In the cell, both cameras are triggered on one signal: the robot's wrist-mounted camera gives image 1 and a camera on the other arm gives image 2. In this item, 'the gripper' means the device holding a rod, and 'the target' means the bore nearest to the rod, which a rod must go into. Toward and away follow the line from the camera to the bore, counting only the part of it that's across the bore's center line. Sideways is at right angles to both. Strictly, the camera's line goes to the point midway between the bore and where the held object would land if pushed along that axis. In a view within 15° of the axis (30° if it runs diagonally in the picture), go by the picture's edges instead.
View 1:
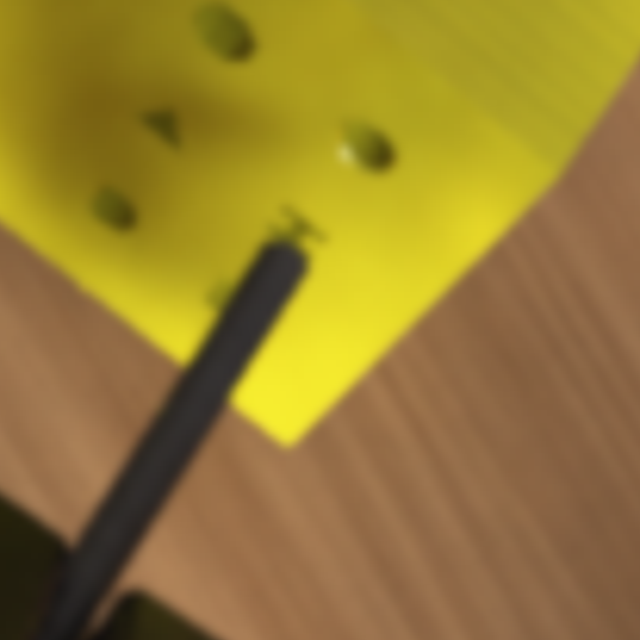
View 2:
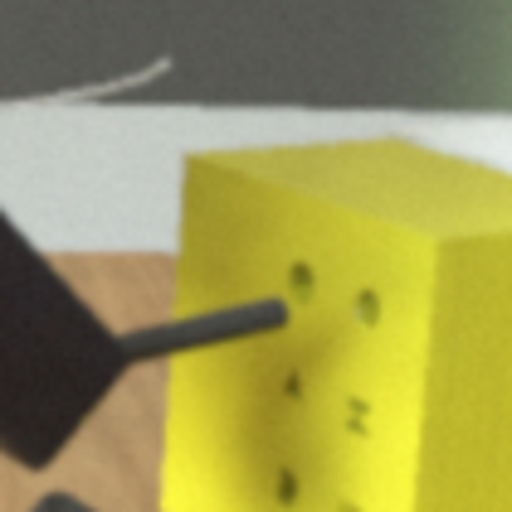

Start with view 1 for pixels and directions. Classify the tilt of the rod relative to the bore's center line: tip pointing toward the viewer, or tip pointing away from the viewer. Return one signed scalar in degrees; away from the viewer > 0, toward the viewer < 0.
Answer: -5
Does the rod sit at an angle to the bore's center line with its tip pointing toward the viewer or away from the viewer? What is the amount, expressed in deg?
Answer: 5° toward
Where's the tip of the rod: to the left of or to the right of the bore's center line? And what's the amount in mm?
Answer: 0.1 mm right
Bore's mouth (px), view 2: (367, 309)
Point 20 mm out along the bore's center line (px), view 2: (234, 324)
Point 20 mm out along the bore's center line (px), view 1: (238, 319)
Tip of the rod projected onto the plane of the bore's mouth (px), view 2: (367, 302)
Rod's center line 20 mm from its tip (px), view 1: (159, 460)
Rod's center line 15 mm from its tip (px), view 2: (183, 335)
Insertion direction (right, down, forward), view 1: [0.48, -0.74, 0.48]
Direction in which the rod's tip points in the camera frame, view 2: [0.85, -0.20, 0.50]
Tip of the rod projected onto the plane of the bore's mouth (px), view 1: (371, 142)
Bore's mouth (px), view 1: (366, 148)
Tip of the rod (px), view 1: (287, 254)
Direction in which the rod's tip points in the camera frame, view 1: [0.45, -0.80, 0.39]
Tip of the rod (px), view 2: (281, 311)
